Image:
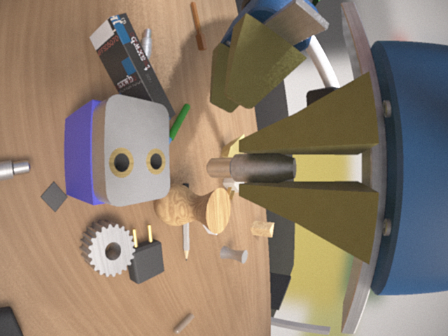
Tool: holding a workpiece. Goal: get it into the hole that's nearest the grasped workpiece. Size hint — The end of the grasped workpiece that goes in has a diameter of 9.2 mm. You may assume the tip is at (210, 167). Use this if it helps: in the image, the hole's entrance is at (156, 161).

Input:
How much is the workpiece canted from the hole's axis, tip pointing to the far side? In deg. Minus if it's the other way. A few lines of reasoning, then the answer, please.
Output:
If it were straight, the workpiece would be seen about 56° from end-on
It's seen about 57° from end-on
Its rear end leans 57 - 56 = 1° to the far side, so its tip points to the near side
Answer: -1
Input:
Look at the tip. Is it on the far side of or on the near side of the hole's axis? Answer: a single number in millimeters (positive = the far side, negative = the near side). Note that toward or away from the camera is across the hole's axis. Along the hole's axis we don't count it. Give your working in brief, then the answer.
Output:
Tip at (210, 167), hole at (156, 161)
Gap along the axis ≈ 37.5 mm
Pushed straight in, it lands at (157, 167)
Its miss has a component of 0.9 px to the far side
Scale that way ≈ 1.27 px/mm
Offset = 0.9 / 1.27 = 0.7 mm
Answer: +0.7
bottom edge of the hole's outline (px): (156, 169)
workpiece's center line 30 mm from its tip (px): (272, 168)
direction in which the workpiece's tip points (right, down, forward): [-0.87, 0.00, 0.49]
